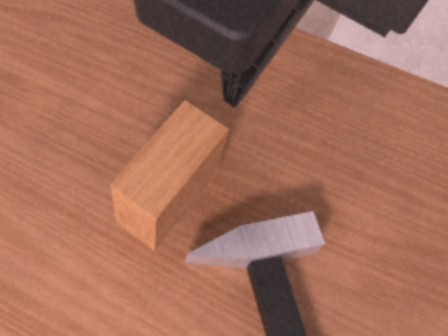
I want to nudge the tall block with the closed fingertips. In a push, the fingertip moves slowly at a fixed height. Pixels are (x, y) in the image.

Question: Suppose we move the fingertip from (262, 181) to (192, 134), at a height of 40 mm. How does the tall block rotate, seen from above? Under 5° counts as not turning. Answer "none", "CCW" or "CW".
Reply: CCW
